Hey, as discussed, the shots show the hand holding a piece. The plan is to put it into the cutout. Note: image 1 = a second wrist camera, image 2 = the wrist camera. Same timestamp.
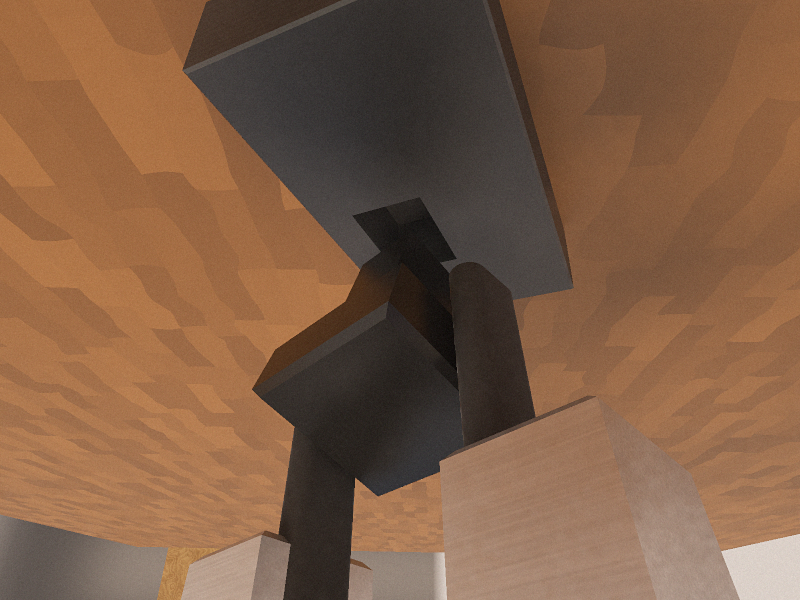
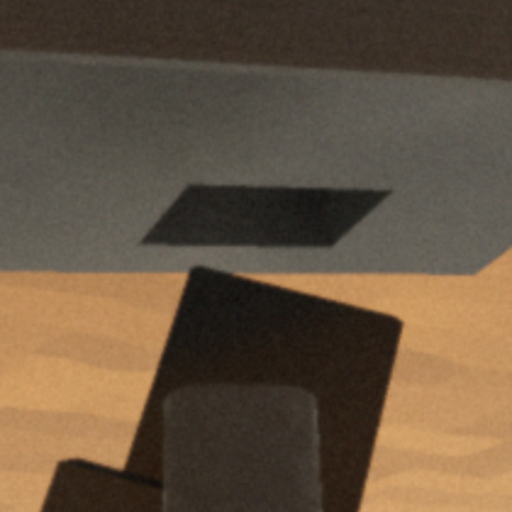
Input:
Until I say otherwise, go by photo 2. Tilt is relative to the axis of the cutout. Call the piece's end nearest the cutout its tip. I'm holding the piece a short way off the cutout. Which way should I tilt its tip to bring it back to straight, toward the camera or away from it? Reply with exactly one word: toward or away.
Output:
toward
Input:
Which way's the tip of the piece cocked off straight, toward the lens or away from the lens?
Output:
Away
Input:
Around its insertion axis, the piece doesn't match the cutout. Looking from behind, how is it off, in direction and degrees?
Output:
Counter-clockwise by 21°
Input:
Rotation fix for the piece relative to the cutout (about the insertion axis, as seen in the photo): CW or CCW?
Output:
CW
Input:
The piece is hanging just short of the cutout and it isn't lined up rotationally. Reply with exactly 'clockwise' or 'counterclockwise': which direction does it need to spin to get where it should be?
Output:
clockwise
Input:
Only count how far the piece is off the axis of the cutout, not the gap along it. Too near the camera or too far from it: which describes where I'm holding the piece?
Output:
Too near the camera.
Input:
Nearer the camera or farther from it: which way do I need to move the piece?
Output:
Farther from it.
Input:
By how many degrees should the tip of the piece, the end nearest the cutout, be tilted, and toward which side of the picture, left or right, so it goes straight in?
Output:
23° to the left
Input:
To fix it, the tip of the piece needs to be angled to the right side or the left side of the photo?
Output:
It needs to be angled to the left side.
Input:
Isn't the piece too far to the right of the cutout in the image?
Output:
Yes
